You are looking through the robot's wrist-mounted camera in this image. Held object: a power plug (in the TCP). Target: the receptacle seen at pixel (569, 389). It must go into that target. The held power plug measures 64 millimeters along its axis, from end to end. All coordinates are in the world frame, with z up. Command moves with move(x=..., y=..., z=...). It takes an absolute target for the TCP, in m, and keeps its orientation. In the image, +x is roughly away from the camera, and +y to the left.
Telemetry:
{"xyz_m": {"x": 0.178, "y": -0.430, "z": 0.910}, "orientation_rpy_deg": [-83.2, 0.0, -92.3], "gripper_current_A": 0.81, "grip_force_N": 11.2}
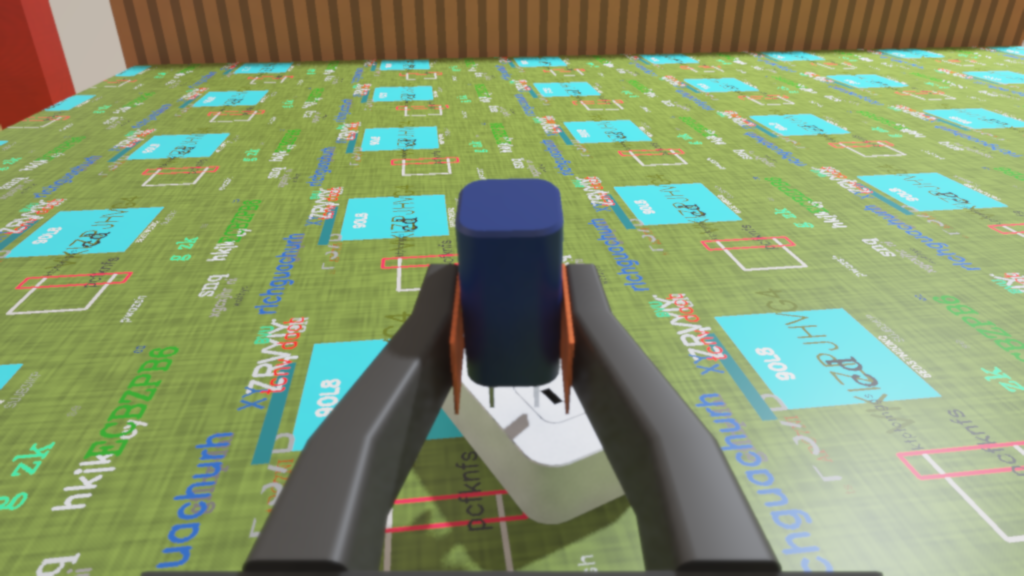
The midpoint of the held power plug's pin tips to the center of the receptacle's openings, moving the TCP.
move(x=0.188, y=-0.447, z=0.906)
